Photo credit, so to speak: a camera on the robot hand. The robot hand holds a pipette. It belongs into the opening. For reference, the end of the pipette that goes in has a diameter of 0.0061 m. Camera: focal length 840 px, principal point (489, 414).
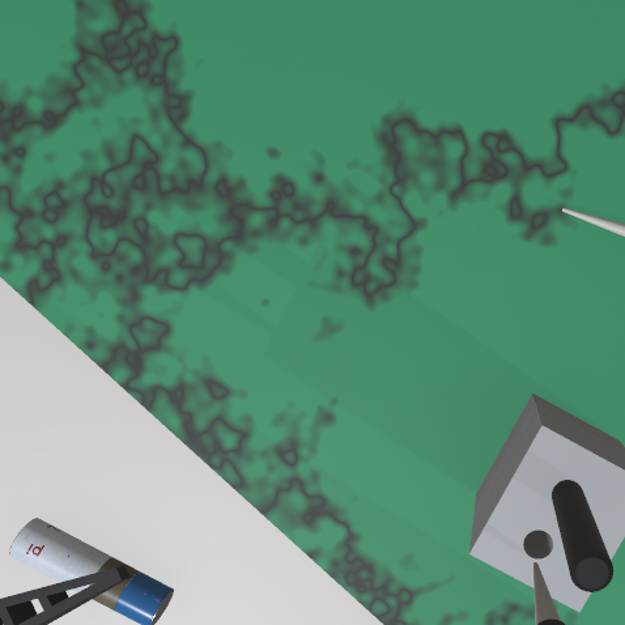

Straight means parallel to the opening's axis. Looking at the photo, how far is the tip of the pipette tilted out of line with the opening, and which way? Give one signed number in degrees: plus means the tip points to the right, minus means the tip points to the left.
-2°

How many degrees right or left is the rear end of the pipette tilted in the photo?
2° right.

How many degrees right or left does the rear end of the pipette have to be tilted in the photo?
2° left.

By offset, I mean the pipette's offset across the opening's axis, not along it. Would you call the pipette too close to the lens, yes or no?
No

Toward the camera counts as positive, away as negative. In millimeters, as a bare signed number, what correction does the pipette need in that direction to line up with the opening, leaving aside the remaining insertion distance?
4

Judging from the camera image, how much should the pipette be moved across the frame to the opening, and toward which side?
1 mm toward the right
